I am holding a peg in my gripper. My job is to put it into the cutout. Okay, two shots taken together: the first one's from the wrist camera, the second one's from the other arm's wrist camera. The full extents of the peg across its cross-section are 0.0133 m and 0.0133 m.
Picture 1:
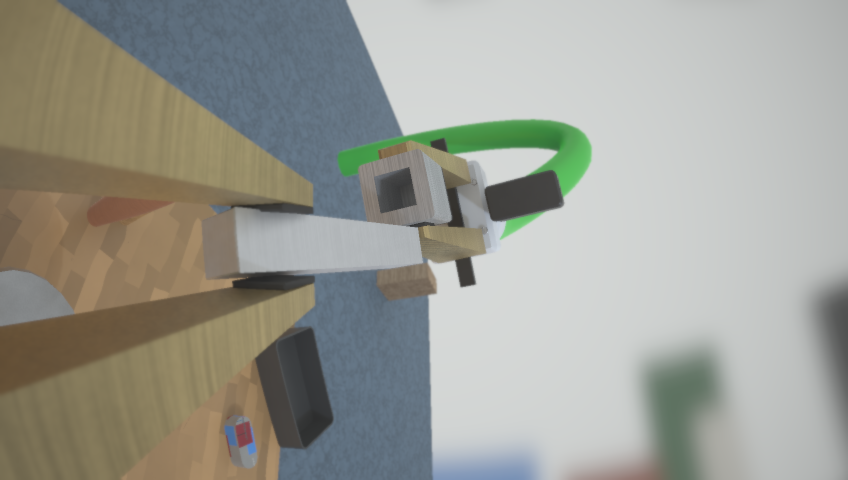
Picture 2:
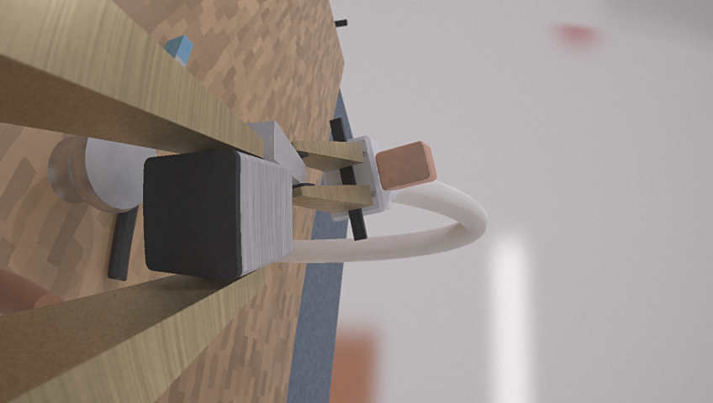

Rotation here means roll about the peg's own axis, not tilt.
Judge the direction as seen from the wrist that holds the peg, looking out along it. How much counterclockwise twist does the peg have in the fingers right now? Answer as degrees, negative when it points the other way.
+10
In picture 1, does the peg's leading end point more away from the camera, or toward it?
Away
